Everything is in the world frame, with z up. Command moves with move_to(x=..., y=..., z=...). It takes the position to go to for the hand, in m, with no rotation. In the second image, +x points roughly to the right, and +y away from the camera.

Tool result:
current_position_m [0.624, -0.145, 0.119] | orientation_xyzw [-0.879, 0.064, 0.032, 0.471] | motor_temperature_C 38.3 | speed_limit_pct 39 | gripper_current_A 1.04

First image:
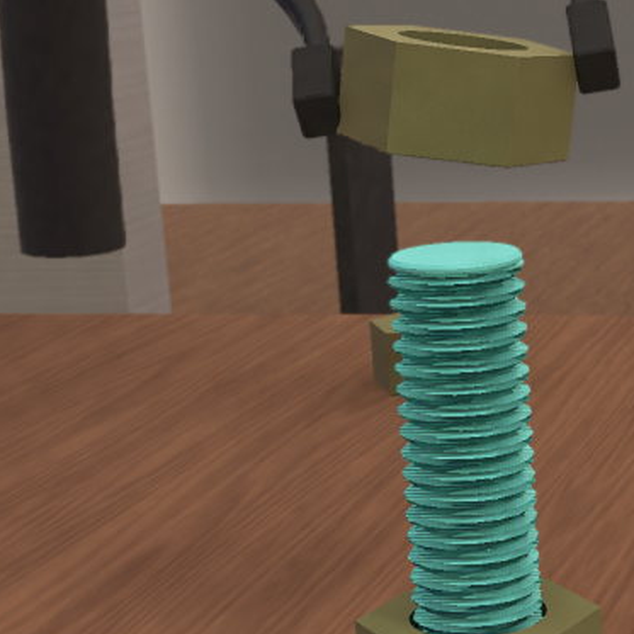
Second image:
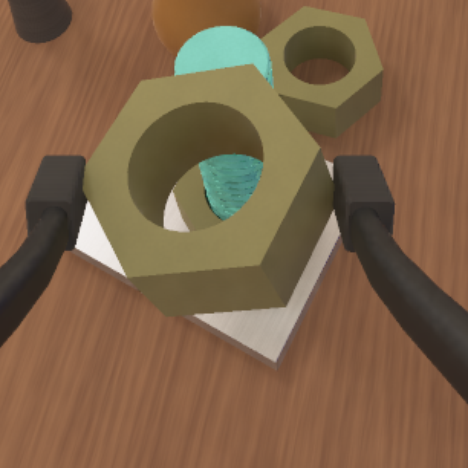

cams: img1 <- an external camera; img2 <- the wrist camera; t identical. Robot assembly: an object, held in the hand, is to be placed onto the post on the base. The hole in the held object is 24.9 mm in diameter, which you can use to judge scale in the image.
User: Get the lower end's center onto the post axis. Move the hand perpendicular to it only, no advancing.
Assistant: move_to(x=0.626, y=-0.101, z=0.119)
